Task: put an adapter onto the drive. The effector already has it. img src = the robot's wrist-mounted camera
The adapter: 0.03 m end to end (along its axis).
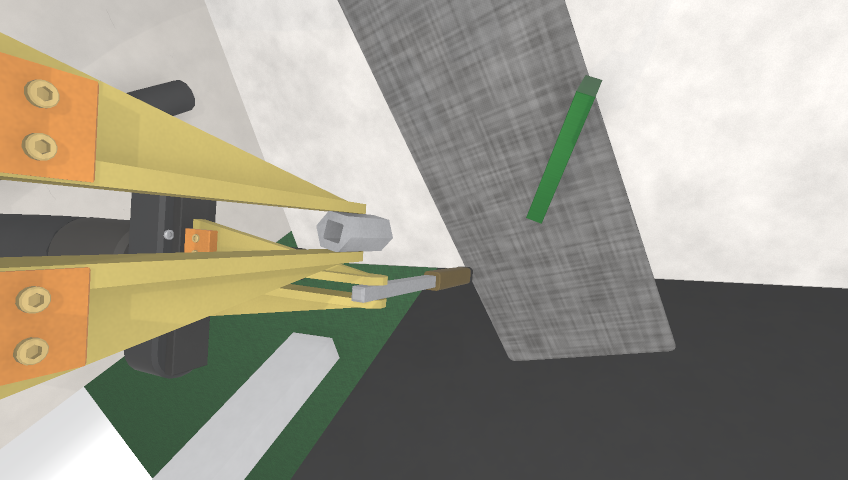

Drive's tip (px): (356, 294)
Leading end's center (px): (377, 232)
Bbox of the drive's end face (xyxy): [351, 287, 362, 301]
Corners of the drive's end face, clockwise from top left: (351, 287), (362, 288), (361, 301), (351, 300)
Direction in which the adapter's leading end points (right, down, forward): [0.41, 0.00, 0.91]
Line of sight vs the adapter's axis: 29.9 deg
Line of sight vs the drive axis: 34.6 deg
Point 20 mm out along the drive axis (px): (325, 300)
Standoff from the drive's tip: 1.4 mm
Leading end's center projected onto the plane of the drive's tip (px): (379, 232)
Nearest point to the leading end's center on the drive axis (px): (354, 294)
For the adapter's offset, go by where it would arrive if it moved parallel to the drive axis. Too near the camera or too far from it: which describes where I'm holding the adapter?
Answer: Too near the camera.
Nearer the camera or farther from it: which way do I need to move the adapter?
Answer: Farther from it.
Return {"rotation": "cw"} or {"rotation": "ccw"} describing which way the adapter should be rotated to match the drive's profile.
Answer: {"rotation": "ccw"}
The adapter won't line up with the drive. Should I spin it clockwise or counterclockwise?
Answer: Spin it 12.3° counterclockwise.
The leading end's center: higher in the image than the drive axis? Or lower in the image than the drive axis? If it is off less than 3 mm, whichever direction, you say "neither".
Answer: Higher
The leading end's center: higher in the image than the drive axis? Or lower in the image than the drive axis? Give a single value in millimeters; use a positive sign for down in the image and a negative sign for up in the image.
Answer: -24.1
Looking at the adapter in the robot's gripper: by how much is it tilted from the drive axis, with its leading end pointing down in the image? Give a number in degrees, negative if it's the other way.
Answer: -0.5
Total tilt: 1.6 deg
